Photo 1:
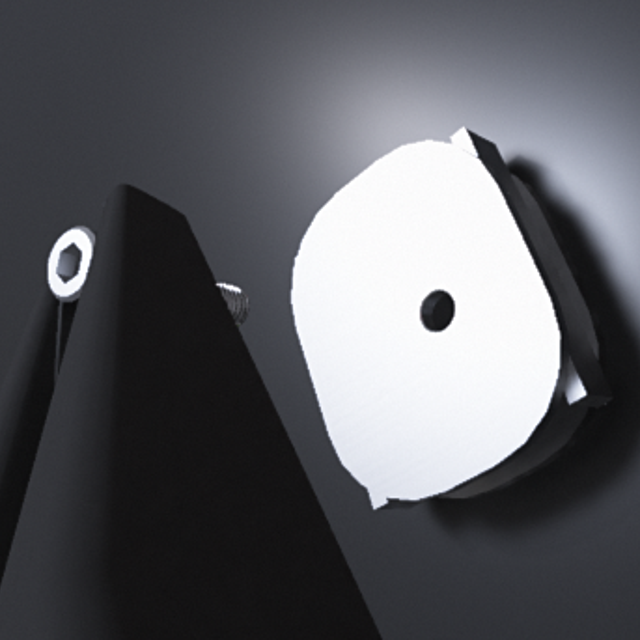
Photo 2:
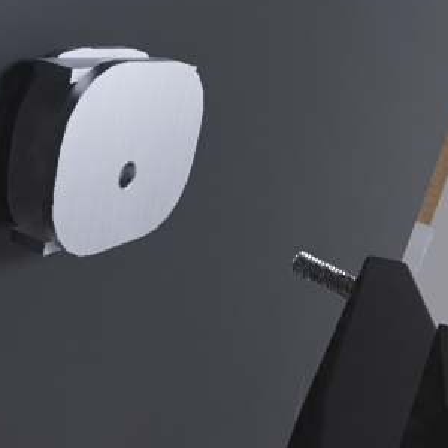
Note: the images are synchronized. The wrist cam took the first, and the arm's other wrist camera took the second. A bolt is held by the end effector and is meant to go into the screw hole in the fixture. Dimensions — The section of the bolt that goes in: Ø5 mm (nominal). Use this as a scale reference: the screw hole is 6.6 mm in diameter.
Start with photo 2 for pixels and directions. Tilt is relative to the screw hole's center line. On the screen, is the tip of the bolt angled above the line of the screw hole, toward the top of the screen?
Yes
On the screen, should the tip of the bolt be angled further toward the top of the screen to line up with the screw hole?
No
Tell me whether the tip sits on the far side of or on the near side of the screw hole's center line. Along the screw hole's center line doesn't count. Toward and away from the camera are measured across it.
Near side
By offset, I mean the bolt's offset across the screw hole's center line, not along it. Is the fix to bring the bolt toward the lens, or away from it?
Away from the lens, 8 mm.
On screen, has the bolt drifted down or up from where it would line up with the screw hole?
Down
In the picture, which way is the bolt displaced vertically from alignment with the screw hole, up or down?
Down
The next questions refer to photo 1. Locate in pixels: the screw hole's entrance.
[437, 311]
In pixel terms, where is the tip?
[234, 309]
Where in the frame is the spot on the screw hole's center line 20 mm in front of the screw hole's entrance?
[361, 292]
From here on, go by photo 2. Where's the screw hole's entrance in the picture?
[127, 175]
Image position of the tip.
[296, 261]
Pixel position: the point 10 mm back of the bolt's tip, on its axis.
[339, 282]
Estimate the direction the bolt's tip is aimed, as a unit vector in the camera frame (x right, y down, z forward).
[-0.89, -0.43, 0.15]
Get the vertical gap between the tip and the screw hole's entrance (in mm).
50
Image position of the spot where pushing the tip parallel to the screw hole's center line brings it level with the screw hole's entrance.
[104, 187]
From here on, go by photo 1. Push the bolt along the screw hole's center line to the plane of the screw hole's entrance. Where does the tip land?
[463, 354]
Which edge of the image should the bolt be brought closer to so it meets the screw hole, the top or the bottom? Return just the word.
top
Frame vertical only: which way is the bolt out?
Toward the bottom
